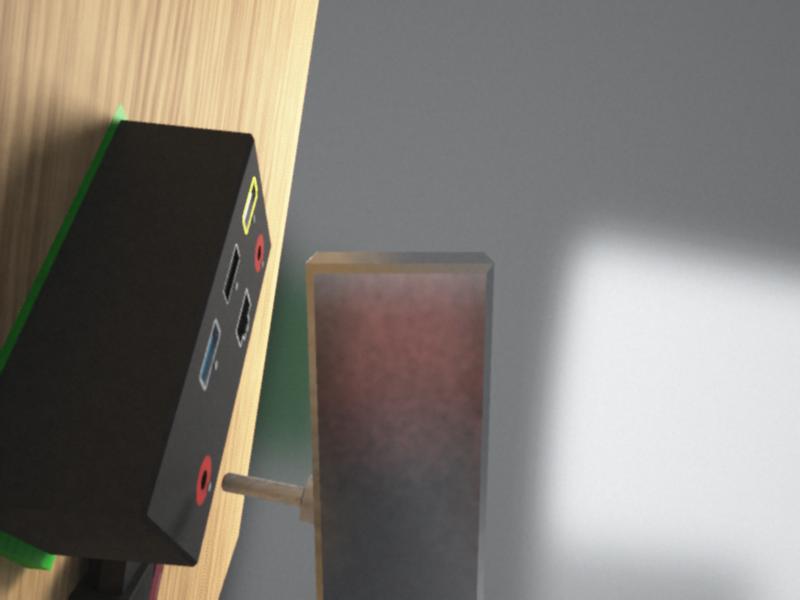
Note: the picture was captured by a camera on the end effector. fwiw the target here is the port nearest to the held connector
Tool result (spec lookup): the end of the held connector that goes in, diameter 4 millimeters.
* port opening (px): (203, 480)
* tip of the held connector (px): (223, 481)
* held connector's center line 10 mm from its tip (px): (269, 490)
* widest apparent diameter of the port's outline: 21 px
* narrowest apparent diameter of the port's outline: 5 px
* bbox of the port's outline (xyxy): [200, 469, 206, 490]
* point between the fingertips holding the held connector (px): (400, 506)
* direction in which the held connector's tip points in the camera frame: [-0.98, -0.18, 0.06]
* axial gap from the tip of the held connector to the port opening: 4 mm
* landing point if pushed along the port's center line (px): (203, 479)
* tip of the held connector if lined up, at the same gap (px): (224, 481)
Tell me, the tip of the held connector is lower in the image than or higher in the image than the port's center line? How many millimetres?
0 mm
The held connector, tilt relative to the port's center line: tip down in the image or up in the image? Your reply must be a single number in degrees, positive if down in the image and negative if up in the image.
-6
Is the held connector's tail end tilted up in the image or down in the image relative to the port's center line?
down
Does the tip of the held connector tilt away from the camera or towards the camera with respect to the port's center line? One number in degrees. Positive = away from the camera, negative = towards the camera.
3
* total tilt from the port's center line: 7 degrees
